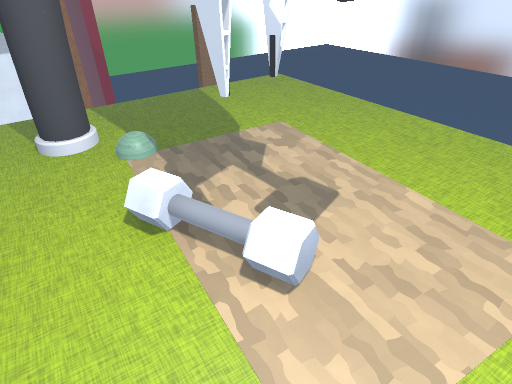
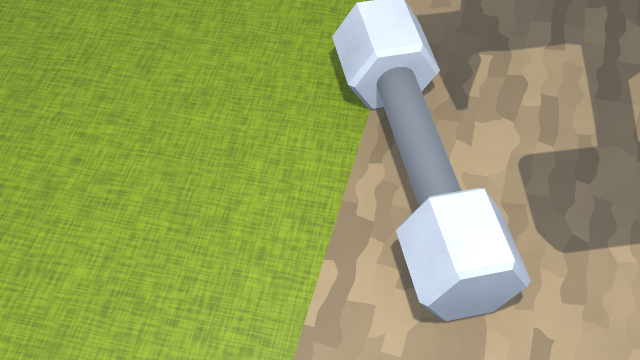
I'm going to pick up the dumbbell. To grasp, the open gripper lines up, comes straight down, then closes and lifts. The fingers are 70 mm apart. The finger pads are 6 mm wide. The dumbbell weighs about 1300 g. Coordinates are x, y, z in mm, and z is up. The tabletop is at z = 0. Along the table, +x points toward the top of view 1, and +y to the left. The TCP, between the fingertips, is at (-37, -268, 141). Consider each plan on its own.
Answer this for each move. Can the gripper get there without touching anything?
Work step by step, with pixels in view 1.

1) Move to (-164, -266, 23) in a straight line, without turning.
Path of the gripper's tip: (251, 85) to (251, 284)
Height above the table: 141 mm to 23 mm
After 134 mm, a finger hits the dumbbell at (272, 209).
Answer: No.

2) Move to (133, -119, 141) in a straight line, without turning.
Path of the gripper's tip: (251, 85) to (140, 53)
Height above the table: 141 mm to 141 mm
Nothing is in the way.
Answer: Yes.
